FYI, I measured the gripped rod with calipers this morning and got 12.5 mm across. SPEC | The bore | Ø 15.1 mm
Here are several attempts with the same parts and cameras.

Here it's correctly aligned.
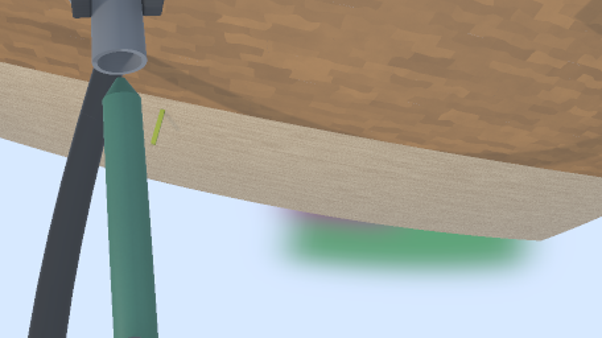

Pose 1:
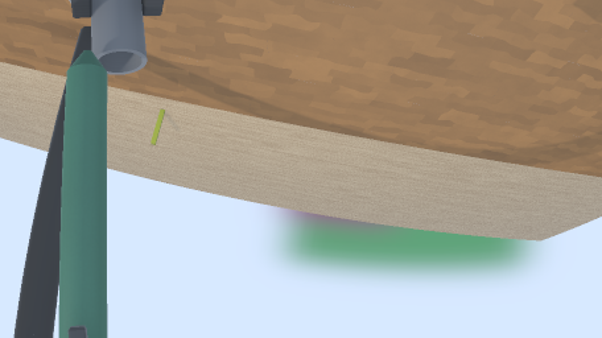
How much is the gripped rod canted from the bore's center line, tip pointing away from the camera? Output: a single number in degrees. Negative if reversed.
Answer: +0.7

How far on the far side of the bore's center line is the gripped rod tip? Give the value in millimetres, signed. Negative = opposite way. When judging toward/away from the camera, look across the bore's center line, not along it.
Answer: -10
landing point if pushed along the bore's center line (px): [87, 49]

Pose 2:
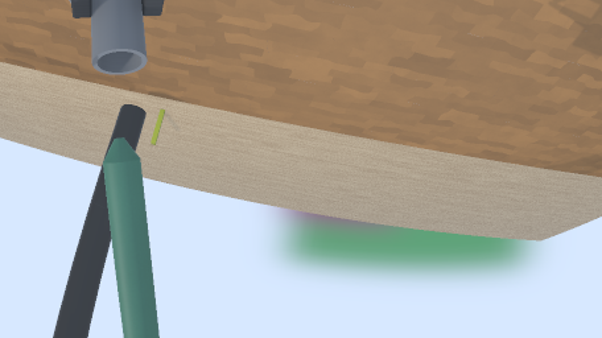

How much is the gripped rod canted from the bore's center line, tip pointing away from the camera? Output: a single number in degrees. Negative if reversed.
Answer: -20.3

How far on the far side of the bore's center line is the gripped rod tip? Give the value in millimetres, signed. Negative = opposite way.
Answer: +8
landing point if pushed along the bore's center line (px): [115, 73]
